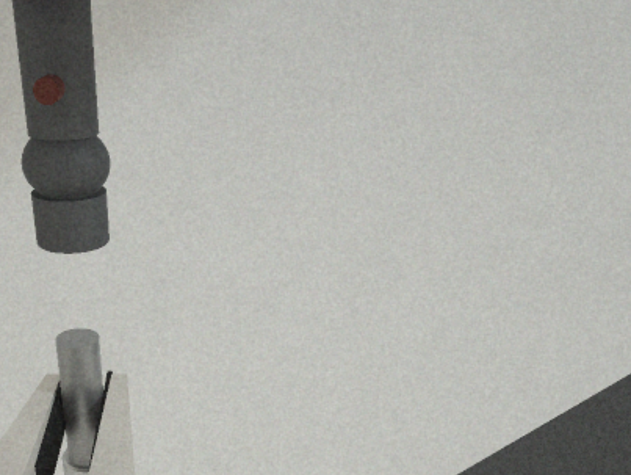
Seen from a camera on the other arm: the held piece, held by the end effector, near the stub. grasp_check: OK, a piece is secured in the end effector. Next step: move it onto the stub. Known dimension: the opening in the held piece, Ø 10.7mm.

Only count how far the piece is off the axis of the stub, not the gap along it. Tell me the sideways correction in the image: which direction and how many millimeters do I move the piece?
Left, 1.2 mm
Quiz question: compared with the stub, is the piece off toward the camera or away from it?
Away from it
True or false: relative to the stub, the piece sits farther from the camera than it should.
True
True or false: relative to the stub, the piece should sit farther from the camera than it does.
False
